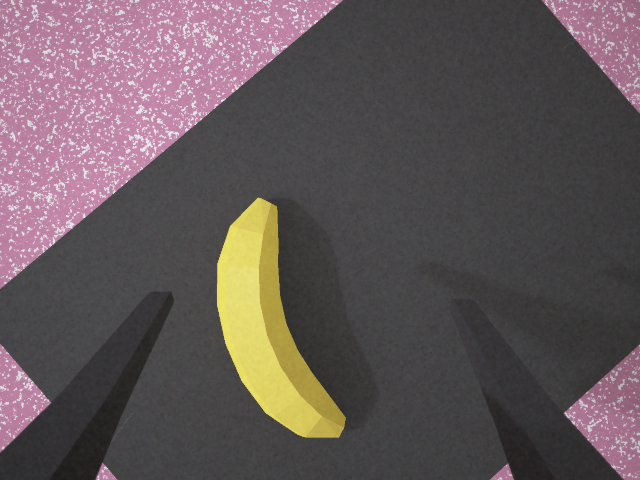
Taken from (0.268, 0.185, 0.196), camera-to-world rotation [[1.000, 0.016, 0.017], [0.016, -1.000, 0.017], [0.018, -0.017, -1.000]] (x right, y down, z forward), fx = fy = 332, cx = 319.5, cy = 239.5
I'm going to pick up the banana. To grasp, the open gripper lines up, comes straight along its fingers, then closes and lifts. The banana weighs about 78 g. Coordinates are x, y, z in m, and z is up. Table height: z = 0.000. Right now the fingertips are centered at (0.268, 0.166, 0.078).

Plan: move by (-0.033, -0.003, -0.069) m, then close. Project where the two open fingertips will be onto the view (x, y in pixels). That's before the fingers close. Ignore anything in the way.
(165, 281) and (342, 285)

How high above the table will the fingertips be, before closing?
0.010 m

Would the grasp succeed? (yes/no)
yes

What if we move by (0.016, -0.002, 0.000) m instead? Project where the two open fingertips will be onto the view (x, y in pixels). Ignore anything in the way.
(219, 303) and (495, 310)

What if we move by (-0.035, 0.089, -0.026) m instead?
(121, 78) and (348, 86)
